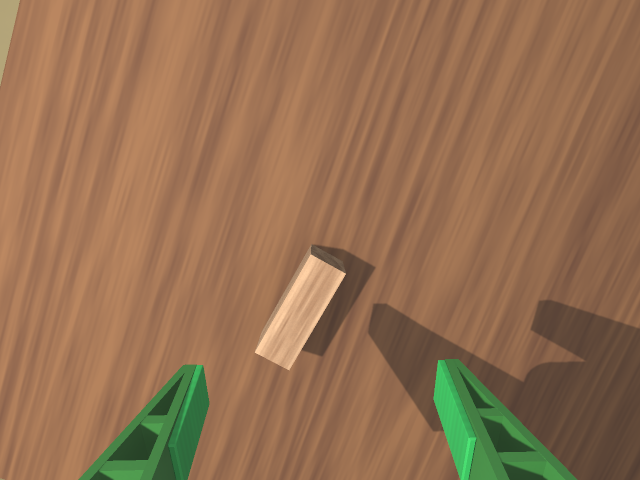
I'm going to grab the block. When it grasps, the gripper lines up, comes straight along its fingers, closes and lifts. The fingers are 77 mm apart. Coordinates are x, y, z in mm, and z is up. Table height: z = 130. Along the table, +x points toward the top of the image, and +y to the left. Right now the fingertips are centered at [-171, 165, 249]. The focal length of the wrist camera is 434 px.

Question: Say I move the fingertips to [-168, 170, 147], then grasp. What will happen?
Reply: It's held firmly, and lifts cleanly.

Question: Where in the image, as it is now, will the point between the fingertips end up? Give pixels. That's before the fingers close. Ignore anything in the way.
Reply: [311, 289]

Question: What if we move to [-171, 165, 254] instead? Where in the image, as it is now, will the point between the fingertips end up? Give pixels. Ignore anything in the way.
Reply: [321, 391]

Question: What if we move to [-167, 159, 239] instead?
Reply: [339, 357]
